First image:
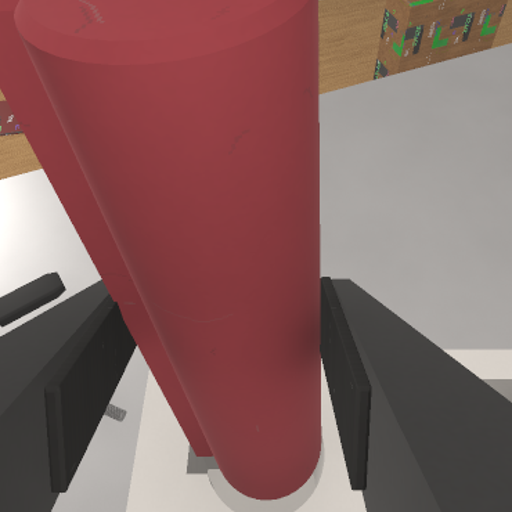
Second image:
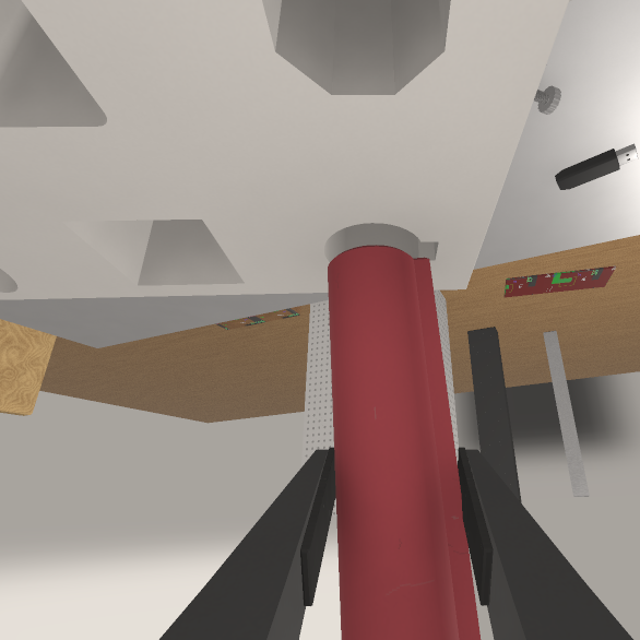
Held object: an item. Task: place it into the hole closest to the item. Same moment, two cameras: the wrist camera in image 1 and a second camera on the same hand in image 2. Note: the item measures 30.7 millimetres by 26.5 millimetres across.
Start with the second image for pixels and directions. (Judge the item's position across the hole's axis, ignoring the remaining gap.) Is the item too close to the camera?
No.

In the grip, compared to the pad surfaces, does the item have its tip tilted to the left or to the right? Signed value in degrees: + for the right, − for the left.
-5

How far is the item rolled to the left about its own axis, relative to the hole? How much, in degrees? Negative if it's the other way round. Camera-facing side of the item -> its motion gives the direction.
1

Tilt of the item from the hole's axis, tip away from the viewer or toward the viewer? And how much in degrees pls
3° toward

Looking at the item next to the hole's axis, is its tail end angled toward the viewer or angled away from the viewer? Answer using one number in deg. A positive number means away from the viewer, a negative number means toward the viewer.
3

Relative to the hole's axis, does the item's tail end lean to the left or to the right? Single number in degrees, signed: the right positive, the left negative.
4

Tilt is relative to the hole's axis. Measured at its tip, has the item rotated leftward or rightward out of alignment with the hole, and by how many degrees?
Leftward, 4°

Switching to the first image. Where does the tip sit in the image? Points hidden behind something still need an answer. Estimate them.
(268, 441)

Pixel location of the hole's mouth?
(264, 450)

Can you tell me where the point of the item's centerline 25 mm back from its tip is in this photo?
(259, 400)

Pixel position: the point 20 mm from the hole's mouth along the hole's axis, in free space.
(263, 425)

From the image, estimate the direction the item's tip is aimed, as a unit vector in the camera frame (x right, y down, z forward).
[0.07, 0.70, 0.71]

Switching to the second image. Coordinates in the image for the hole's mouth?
(374, 252)

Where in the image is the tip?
(371, 265)

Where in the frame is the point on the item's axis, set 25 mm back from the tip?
(377, 343)

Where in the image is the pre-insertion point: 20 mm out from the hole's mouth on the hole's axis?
(374, 312)

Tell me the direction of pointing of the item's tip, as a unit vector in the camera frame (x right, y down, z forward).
[-0.10, -0.93, 0.35]

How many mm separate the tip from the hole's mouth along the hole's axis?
4 mm

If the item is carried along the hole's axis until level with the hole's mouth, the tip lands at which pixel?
(371, 254)

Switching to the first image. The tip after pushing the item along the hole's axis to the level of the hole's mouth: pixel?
(268, 445)

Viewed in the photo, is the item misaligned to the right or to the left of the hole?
Right

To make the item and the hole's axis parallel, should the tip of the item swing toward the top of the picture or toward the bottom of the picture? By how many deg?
3° up

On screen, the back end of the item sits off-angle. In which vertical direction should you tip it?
Down
